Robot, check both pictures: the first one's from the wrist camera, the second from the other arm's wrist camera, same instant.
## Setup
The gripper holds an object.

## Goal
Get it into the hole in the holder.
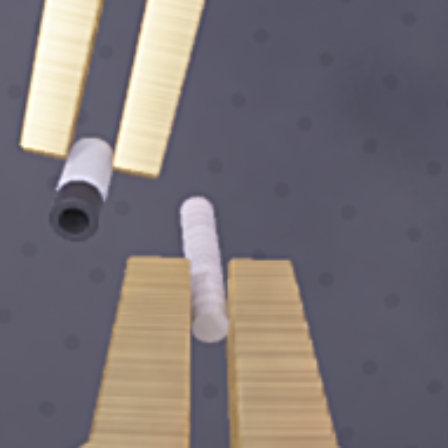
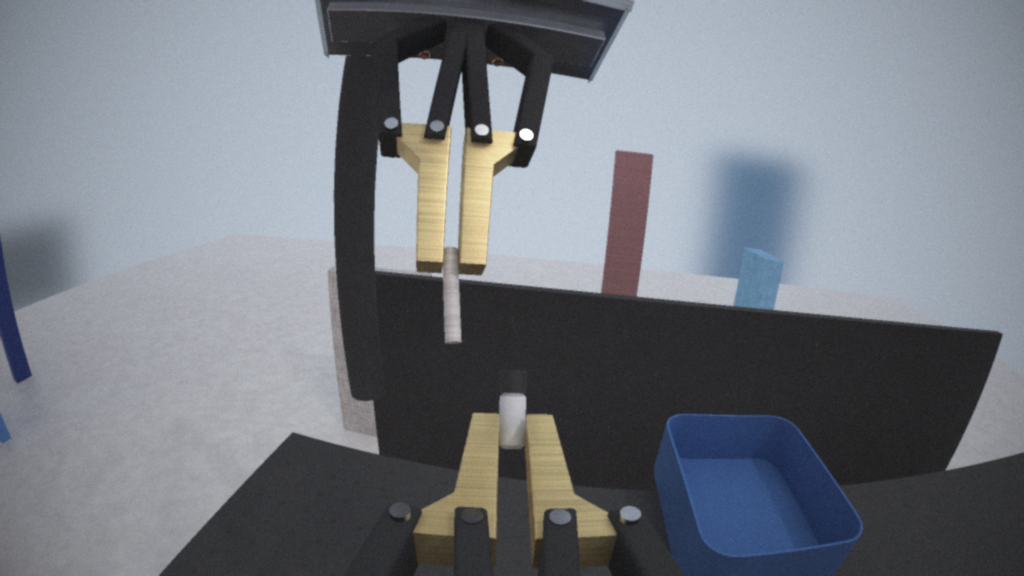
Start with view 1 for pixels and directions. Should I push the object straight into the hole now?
Not yet. Swing the object's back end 5° left, pivoting on its tip. Shift the object 18.2 mm left and 9.7 mm away from the camera. Then guide it straight in.
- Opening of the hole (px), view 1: (73, 221)
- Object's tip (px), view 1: (196, 211)
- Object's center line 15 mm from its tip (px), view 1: (203, 266)
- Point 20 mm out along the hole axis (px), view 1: (53, 291)
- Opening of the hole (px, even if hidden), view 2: (513, 371)
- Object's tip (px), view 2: (453, 342)
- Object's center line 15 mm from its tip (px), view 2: (451, 292)
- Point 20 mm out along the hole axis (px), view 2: (515, 308)
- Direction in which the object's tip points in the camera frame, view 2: [0.07, 0.95, -0.29]
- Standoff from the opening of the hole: 6.7 mm
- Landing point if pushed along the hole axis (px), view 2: (452, 365)
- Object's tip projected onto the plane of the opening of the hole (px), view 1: (198, 189)
